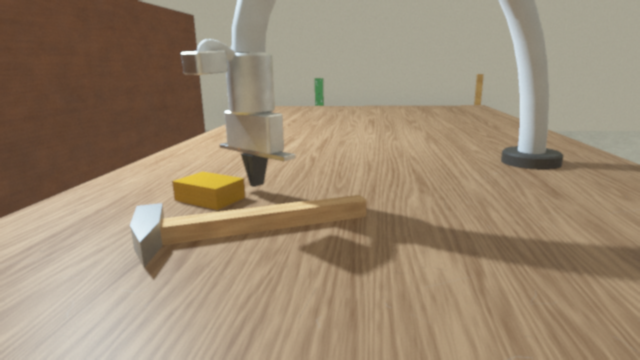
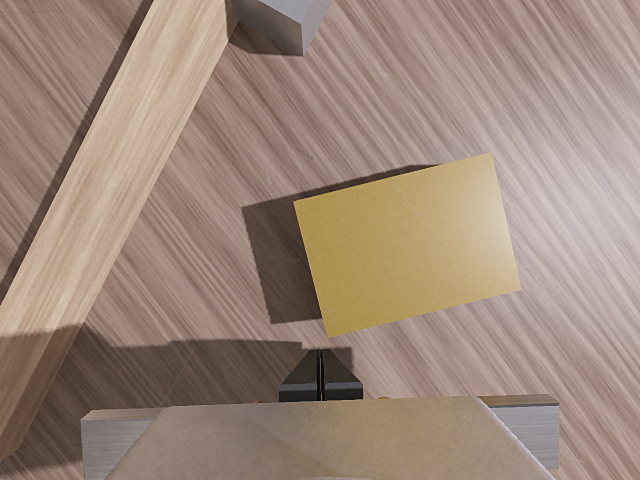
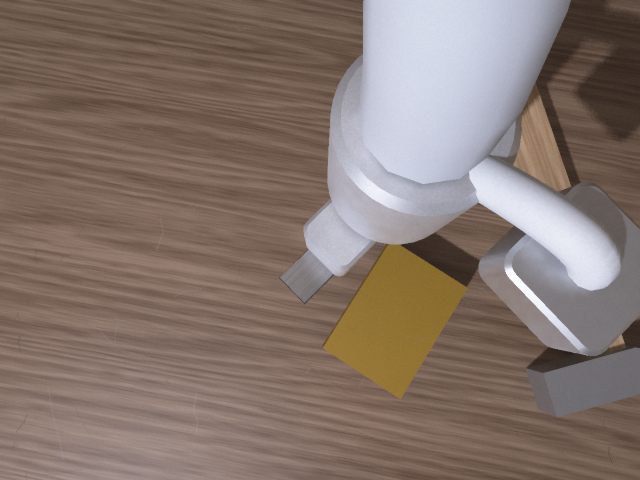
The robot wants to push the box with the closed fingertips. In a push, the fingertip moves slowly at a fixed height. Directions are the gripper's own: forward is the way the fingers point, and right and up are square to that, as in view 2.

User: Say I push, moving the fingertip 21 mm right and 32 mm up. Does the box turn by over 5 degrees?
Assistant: Yes.
